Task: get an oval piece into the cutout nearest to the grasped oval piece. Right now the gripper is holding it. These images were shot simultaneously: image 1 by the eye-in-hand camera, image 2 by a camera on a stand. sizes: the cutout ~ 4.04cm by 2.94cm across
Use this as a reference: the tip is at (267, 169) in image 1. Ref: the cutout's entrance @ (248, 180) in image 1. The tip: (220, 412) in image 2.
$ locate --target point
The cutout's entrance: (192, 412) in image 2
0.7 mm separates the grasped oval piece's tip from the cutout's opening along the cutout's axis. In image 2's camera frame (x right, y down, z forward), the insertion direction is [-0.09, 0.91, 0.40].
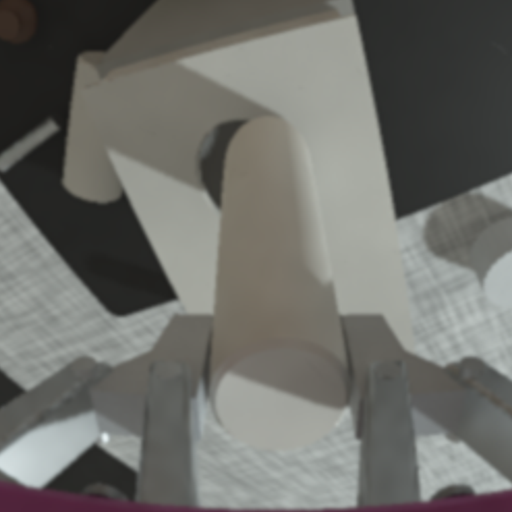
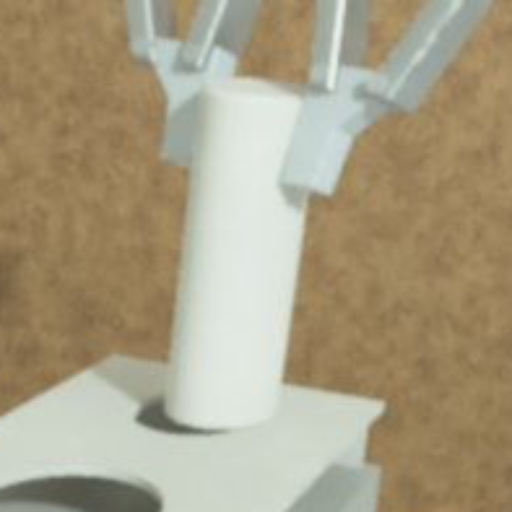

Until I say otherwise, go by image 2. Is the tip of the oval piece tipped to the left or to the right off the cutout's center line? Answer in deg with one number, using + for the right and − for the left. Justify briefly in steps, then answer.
Tip at (220, 412)
50 mm back along its center line: (245, 223)
If it were straight, that would be at (238, 221)
The difference has a component of 6.7 px to the right
At about 3.98 px/mm, that's 6.7 / 3.98 = 1.7 mm
Its back end leans asin(1.7 / 50) = 2° that way, so its tip points to the left
So: -2
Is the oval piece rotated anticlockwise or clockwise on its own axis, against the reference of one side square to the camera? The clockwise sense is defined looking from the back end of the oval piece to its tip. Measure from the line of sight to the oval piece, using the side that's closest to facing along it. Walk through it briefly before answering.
Across its tip, its midline runs from (184, 400) to (257, 424)
Square to the camera, that would run from (176, 406) to (264, 418)
So it's rolled about 32° clockwise
So: clockwise
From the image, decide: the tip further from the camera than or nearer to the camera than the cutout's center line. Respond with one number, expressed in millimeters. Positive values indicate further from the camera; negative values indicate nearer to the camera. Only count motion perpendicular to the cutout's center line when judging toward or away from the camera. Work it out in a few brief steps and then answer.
Image 2: tip at (220, 412), cutout at (192, 412)
Image 1: tip at (267, 169), cutout at (248, 180)
Let g be the gap along the axis, d the offset away from image 2's camera, and s the offset to the right in image 2
s ≈ 7.4 mm
In image 2 it looks 0.8 mm out along the axis: 0.96 g + 0.28 d = 0.8
In image 1 it looks -3.8 mm out along the axis: 0.53 g - 0.66 d - 0.54 s = -3.8
Solving: g = 0.7 mm, d = 0.3 mm
So: 0.3
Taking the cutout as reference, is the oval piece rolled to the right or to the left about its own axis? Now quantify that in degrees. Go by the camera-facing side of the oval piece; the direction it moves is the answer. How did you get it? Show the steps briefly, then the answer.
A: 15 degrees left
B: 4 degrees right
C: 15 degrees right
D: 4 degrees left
Across its tip, its midline runs from (184, 400) to (257, 424)
Matched to the cutout, that would run from (179, 402) to (262, 421)
So it's rolled about 15° to the left
So: A
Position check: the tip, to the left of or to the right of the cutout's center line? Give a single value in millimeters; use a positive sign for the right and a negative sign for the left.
7.4
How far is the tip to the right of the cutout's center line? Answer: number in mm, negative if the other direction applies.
7.4
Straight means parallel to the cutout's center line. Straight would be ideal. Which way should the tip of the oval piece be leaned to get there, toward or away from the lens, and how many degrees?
Toward the lens, 2°
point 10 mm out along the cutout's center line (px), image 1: (246, 198)
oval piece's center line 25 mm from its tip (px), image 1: (270, 218)
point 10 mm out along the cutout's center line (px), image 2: (195, 375)
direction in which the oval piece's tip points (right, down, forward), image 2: [-0.12, 0.89, 0.43]
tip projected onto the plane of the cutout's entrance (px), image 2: (220, 415)
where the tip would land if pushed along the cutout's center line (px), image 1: (267, 168)
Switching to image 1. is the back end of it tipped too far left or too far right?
right
